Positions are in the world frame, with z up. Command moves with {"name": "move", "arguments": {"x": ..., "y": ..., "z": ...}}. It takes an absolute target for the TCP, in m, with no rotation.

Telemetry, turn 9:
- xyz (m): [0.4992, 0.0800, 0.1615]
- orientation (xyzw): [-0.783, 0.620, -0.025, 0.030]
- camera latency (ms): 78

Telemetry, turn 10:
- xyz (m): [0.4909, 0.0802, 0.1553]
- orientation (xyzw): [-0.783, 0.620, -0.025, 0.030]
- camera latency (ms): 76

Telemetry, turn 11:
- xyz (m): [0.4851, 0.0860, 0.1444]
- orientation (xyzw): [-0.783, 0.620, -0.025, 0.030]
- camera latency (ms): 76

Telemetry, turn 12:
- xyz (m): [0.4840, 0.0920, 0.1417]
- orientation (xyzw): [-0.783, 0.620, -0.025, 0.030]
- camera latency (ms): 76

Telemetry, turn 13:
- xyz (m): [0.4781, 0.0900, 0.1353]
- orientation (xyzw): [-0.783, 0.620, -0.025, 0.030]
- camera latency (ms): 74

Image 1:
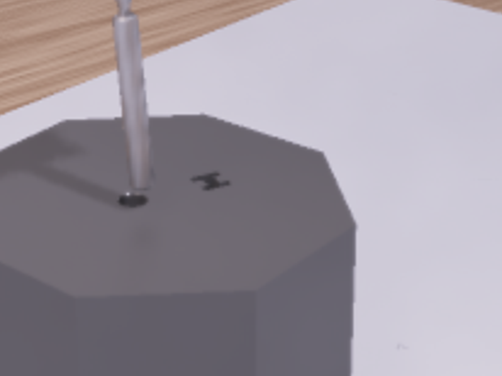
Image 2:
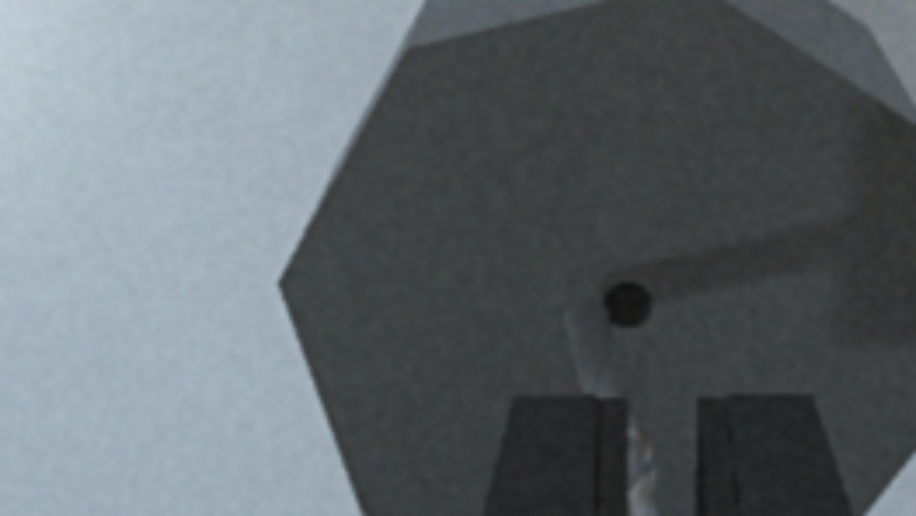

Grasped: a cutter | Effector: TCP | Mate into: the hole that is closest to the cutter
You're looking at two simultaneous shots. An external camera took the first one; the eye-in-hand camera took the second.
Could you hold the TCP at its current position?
{"name": "move", "arguments": {"x": 0.4781, "y": 0.0900, "z": 0.1353}}

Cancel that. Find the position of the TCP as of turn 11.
[0.4851, 0.0860, 0.1444]

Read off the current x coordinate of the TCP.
0.4781
